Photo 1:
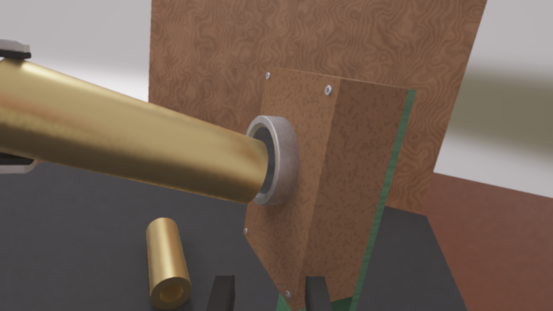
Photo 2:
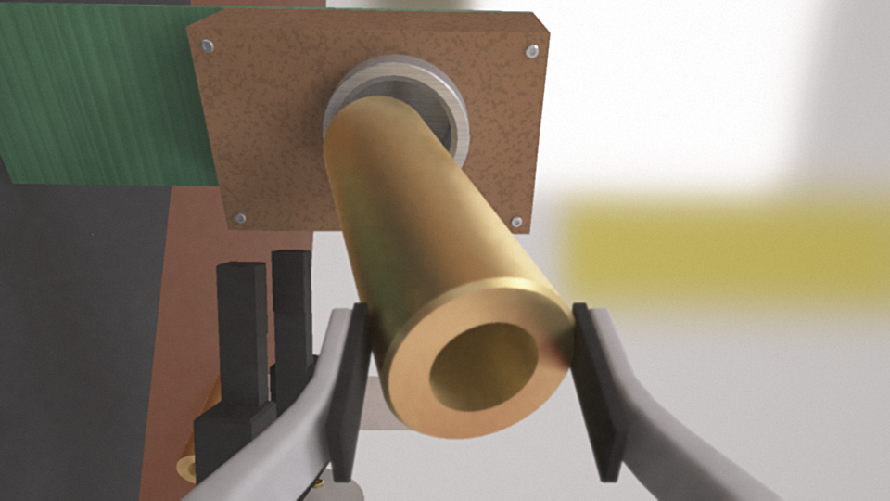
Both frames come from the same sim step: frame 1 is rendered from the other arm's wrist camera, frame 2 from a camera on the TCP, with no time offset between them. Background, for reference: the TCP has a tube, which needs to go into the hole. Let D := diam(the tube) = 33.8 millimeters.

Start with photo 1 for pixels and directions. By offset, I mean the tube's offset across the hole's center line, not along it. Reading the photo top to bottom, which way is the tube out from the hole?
Toward the bottom

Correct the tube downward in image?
No

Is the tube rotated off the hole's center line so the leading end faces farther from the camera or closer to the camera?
farther

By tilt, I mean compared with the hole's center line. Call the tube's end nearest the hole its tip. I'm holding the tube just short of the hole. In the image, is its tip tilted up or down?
Down

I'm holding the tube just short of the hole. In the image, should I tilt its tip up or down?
Up

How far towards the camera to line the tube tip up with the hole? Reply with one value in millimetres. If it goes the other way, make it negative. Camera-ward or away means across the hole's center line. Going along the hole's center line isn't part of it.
0

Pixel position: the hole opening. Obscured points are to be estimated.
(258, 160)

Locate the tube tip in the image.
(250, 171)

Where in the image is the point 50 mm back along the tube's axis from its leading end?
(151, 144)

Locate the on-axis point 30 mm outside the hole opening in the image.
(201, 160)

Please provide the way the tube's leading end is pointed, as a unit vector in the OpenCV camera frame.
[0.82, 0.27, 0.50]

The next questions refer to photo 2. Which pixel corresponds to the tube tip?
(377, 149)

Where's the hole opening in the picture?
(395, 138)

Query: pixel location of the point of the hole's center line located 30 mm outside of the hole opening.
(387, 176)

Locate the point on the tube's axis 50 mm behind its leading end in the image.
(412, 221)

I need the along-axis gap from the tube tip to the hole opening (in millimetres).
5 mm

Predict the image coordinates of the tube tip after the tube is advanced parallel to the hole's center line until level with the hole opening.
(379, 144)

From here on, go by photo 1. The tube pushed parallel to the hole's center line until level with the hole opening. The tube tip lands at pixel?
(258, 171)

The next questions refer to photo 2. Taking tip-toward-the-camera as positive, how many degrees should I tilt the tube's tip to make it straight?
5 degrees

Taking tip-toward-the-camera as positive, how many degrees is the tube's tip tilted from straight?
-5 degrees
